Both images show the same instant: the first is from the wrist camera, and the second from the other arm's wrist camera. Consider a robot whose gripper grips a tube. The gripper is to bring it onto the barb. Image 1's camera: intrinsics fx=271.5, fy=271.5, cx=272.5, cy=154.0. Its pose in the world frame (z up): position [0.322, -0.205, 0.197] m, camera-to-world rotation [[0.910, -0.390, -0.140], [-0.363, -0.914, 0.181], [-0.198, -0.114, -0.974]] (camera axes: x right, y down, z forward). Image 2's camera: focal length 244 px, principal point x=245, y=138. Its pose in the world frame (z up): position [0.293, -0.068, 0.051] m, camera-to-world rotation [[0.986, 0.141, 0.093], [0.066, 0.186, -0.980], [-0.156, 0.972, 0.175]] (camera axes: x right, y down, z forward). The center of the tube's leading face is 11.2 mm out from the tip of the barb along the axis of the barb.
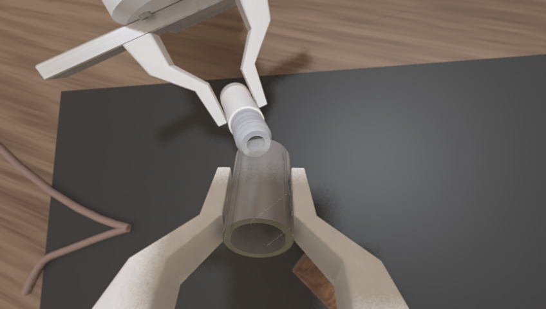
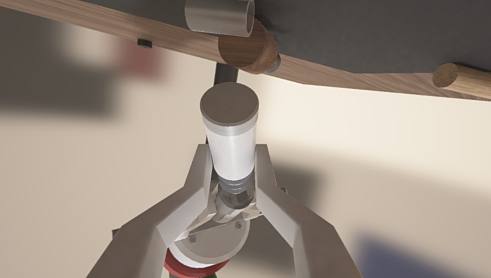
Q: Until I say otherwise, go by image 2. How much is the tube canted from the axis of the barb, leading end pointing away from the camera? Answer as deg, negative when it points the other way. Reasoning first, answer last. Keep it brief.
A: Leading end at x=236, y=190
30 mm back along its center line: x=222, y=205
If it were straight, that would be at x=238, y=208
The difference has a component of 4.1 px away from the camera
At about 1.59 px/mm, that's 4.1 / 1.59 = 2.6 mm
Its rear end leans asin(2.6 / 30) = 5° that way, so its leading end points toward the camera
Answer: -5
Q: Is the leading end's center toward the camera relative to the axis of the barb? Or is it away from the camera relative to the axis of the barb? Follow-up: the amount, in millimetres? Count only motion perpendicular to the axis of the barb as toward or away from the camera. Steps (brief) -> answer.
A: Image 2: leading end at x=236, y=190, barb at x=235, y=181
Image 1: leading end at x=262, y=159, barb at x=256, y=144
Let g be the gap along the axis, d the offset away from image 2's camera, and s the offset to the right in image 2
s ≈ 0.1 mm
In image 2 it looks 4.4 mm out along the axis: 0.41 g - 0.91 d = 4.4
In image 1 it looks 6.0 mm out along the axis: 0.52 g + 0.85 d + 0.06 s = 6.0
Solving: g = 11.2 mm, d = 0.2 mm
Answer: away, 0.2 mm
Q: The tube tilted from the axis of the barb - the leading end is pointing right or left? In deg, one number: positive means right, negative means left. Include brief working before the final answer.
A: Leading end at x=236, y=190
30 mm back along its center line: x=222, y=205
If it were straight, that would be at x=238, y=208
The difference has a component of 14.8 px left
At about 1.62 px/mm, that's 14.8 / 1.62 = 9.1 mm
Its rear end leans asin(9.1 / 30) = 18° that way, so its leading end points right
Answer: 18
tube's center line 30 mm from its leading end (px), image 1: x=258, y=229
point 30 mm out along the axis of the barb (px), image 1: x=276, y=190
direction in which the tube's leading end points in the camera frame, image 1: [0.01, -0.66, 0.75]
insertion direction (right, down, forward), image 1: [-0.26, -0.51, 0.82]
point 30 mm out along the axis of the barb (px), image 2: x=237, y=202
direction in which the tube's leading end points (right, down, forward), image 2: [0.31, -0.48, -0.82]
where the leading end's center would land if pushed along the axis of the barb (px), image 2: x=235, y=181
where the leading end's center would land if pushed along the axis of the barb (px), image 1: x=256, y=144
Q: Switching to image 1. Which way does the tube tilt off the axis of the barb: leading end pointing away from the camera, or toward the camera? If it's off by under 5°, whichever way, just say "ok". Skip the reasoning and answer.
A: ok
